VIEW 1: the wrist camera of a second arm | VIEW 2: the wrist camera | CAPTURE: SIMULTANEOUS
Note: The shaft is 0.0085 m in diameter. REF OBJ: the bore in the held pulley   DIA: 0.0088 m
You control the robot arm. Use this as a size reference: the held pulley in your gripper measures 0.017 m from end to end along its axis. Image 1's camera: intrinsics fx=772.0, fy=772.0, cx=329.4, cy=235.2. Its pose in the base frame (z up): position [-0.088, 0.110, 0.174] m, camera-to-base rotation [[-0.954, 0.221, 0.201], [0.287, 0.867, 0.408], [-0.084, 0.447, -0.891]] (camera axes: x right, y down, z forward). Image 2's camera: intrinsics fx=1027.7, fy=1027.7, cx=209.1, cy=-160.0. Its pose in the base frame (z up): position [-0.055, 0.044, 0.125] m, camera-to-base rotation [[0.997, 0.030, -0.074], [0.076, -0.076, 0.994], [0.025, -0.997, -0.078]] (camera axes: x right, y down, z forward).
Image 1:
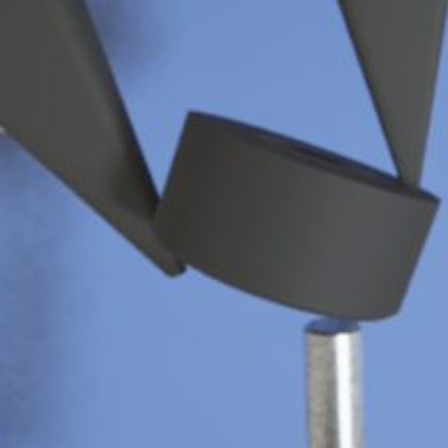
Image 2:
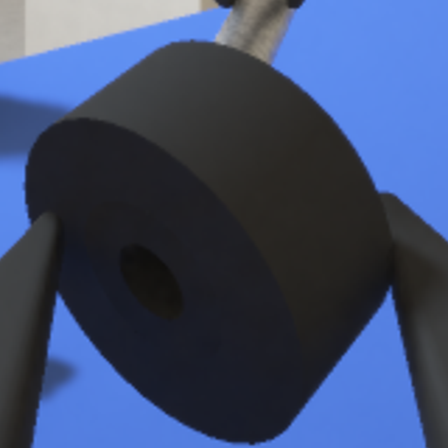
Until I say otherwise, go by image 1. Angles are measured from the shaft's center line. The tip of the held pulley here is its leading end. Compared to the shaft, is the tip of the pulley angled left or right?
Left.

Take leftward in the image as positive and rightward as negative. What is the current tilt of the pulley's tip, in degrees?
20.9°

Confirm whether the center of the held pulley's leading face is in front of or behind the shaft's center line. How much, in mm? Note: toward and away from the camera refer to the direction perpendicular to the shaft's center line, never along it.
behind, 2.0 mm

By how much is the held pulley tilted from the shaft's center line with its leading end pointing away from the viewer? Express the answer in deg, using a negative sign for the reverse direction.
2.2

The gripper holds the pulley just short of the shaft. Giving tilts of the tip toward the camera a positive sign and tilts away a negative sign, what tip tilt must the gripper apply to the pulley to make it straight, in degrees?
+2.2°
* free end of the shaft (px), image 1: (332, 323)
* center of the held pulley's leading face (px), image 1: (276, 268)
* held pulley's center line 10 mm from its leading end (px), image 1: (299, 203)
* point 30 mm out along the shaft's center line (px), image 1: (325, 112)
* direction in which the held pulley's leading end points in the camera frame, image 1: [-0.33, 0.93, 0.17]
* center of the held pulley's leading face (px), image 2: (251, 185)
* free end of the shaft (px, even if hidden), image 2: (206, 126)
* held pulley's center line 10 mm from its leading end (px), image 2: (195, 238)
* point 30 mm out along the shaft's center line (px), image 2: (112, 315)
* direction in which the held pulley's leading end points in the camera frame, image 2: [0.62, -0.33, 0.71]
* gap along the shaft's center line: 8.0 mm
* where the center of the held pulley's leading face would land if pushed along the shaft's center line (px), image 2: (268, 141)
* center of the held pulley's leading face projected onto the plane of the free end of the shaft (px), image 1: (279, 322)

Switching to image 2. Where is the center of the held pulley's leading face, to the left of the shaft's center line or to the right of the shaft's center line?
right
